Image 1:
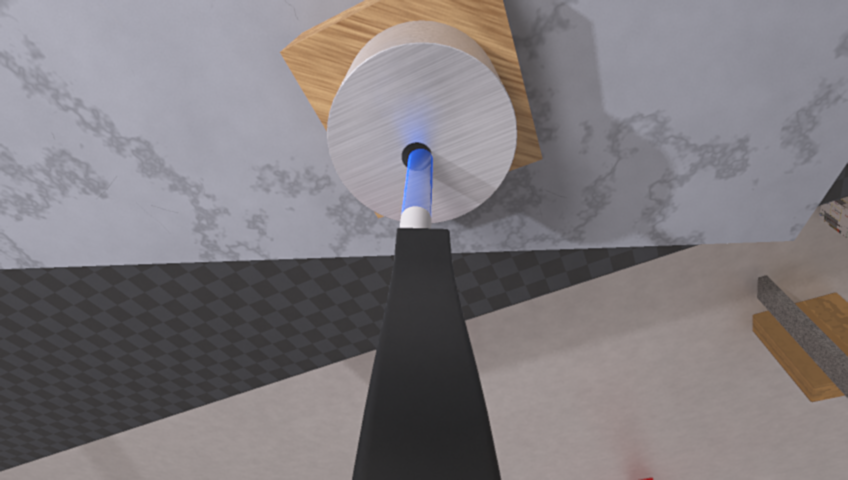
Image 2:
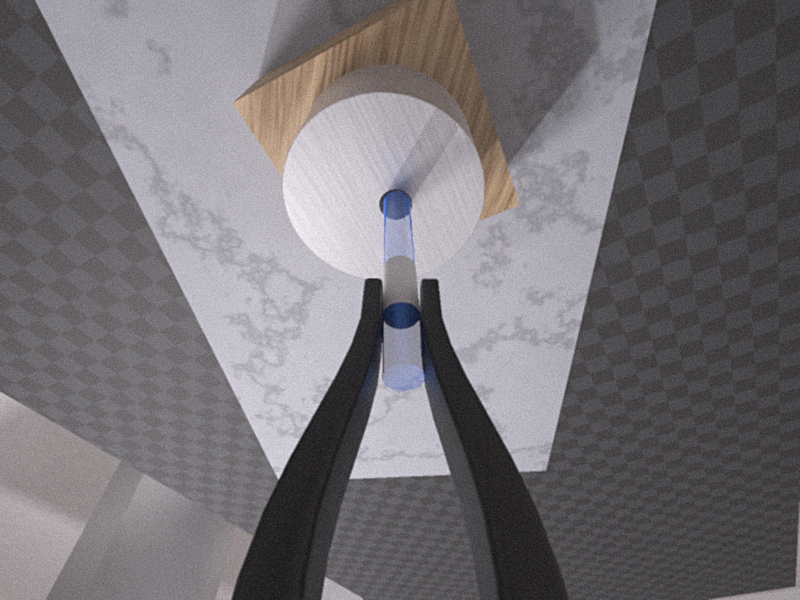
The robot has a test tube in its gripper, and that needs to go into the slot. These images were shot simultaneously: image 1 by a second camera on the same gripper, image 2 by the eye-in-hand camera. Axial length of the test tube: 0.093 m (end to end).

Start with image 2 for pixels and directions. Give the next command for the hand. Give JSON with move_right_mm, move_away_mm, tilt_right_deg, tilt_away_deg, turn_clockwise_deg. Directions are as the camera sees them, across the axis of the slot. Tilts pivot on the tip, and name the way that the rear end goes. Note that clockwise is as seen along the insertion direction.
{"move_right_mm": -0.5, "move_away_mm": 1.9, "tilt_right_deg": -2, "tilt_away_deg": -2, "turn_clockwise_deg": 0}

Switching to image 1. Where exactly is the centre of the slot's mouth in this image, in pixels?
(416,157)

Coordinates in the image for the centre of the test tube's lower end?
(420,159)

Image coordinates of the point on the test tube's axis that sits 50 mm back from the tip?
(415,224)

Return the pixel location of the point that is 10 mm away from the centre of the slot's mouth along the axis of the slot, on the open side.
(416,167)

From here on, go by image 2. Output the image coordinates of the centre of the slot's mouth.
(395,204)

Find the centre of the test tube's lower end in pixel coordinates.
(396,201)

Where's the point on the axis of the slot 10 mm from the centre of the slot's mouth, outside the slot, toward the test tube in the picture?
(395,216)

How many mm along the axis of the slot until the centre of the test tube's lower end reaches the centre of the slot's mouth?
1 mm

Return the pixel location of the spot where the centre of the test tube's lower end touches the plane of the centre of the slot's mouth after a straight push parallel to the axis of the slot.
(396,200)

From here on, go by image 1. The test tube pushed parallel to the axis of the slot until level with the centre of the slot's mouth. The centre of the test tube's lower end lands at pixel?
(420,158)
